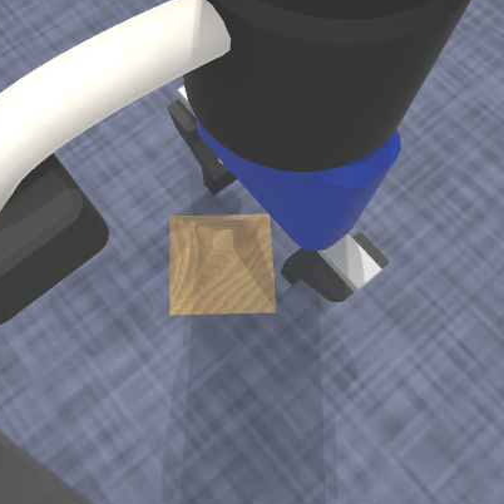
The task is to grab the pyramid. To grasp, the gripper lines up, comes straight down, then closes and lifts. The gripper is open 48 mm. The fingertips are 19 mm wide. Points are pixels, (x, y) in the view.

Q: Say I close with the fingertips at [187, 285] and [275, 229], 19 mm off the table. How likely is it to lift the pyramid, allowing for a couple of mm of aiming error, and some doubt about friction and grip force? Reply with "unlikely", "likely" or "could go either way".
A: unlikely
